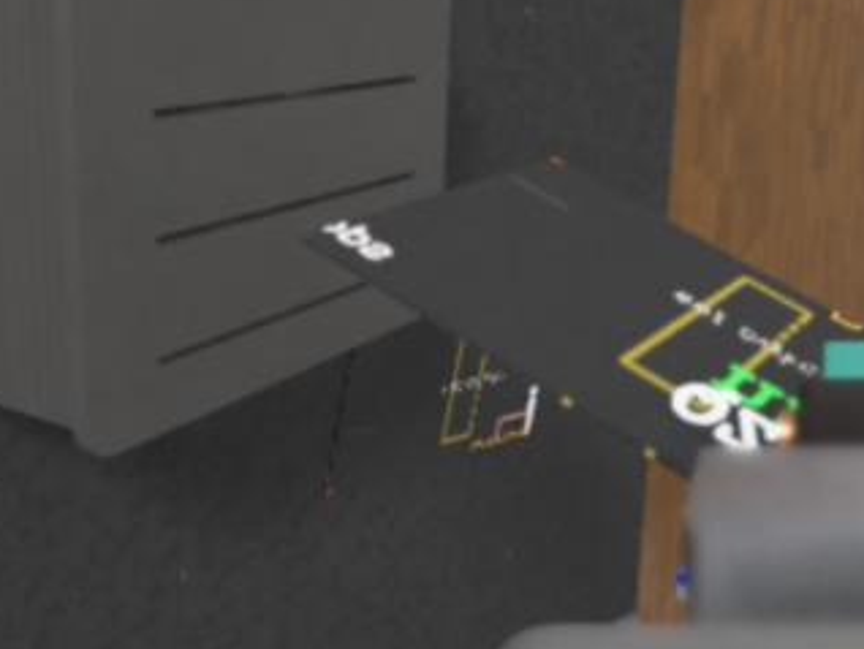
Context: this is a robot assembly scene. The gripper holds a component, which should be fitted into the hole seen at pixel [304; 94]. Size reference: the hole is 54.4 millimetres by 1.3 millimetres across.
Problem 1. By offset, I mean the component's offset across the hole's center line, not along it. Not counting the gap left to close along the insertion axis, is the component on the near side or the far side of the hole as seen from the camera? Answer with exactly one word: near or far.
near

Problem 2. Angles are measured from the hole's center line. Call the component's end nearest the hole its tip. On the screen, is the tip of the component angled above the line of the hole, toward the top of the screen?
Yes

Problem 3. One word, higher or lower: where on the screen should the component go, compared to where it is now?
higher

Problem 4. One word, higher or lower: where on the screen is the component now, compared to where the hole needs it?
lower

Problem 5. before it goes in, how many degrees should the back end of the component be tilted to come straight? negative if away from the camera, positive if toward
+2.8°

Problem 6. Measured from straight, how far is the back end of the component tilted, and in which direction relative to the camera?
2.8°, away from the camera

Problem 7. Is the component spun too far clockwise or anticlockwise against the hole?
anticlockwise

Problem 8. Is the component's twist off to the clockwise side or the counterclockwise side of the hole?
counterclockwise
